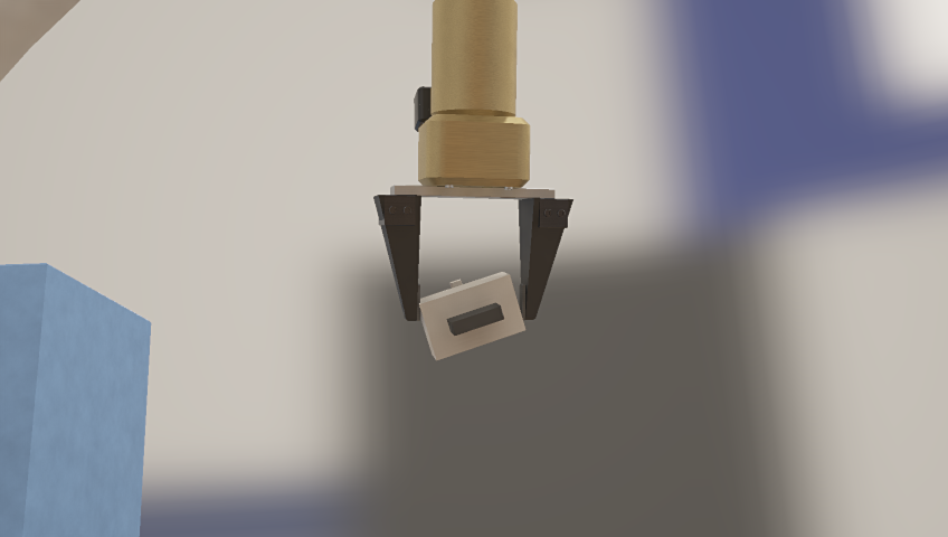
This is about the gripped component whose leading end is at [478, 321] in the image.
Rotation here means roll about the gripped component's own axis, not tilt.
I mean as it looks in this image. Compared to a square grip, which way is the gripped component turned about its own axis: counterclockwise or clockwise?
Counterclockwise
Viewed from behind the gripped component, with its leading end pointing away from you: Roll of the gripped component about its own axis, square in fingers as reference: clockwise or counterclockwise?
Clockwise
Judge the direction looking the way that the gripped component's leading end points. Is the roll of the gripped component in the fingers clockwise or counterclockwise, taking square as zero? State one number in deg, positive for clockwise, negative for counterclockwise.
+18.0
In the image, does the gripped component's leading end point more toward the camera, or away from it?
Toward
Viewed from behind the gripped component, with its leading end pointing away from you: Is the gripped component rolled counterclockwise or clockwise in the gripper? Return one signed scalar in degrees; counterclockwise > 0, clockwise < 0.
-18.0
